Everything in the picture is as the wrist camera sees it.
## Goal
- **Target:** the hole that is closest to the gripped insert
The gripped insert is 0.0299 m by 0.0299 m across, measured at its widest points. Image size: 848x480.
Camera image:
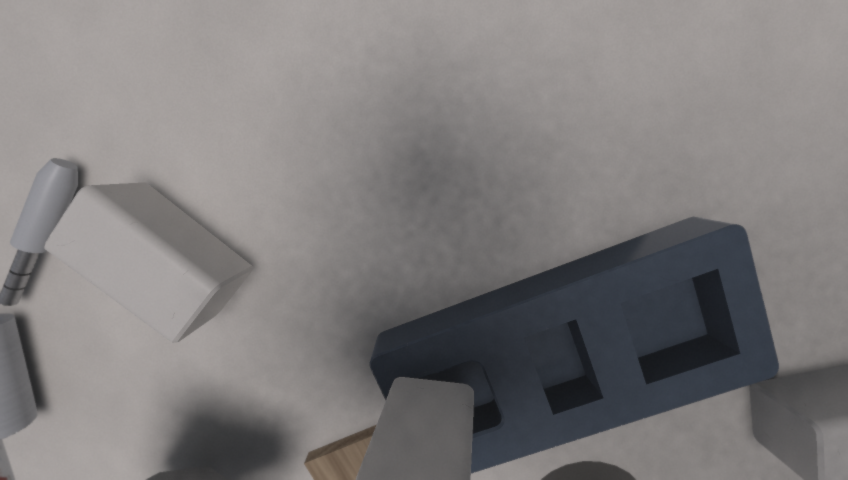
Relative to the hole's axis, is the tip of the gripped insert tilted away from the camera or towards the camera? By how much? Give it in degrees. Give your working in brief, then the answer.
Tip at (432, 412)
20 mm back along its center line: (424, 456)
If it were straight, that would be at (433, 454)
The difference has a component of 2.8 px away from the camera
At about 2.69 px/mm, that's 2.8 / 2.69 = 1.0 mm
Its tail end leans asin(1.0 / 20) = 3° that way, so its tip points towards the camera
Answer: 3 deg towards

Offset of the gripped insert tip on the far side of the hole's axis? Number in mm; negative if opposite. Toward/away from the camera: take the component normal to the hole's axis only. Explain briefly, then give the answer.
Tip at (432, 412), hole at (455, 405)
Gap along the axis ≈ 5.8 mm
Pushed straight in, it lands at (432, 402)
Its miss has a component of 4.0 px towards the camera
Scale that way ≈ 2.28 px/mm
Offset = 4.0 / 2.28 = 1.8 mm
Answer: -1.8

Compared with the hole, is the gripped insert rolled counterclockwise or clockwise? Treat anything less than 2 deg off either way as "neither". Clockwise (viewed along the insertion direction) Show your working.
Across its tip, its midline runs from (397, 408) to (469, 417)
Matched to the hole, that would run from (400, 420) to (467, 405)
So it's rolled about 22° clockwise
Answer: Clockwise

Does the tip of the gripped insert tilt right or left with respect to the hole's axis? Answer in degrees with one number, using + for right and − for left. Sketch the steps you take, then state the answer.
Tip at (432, 412)
20 mm back along its center line: (424, 456)
If it were straight, that would be at (433, 454)
The difference has a component of 9.8 px left
At about 3.11 px/mm, that's 9.8 / 3.11 = 3.2 mm
Its tail end leans asin(3.2 / 20) = 9° that way, so its tip points right
Answer: 9

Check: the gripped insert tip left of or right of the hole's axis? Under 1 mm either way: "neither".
Left

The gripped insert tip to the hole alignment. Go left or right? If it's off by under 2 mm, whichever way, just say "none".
Right

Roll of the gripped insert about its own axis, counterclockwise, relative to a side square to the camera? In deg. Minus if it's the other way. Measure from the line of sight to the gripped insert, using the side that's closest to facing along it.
9

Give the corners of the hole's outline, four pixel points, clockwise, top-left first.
(404, 385), (478, 359), (505, 425), (433, 448)

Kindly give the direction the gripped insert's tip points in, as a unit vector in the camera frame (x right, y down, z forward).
[0.18, -0.26, 0.95]
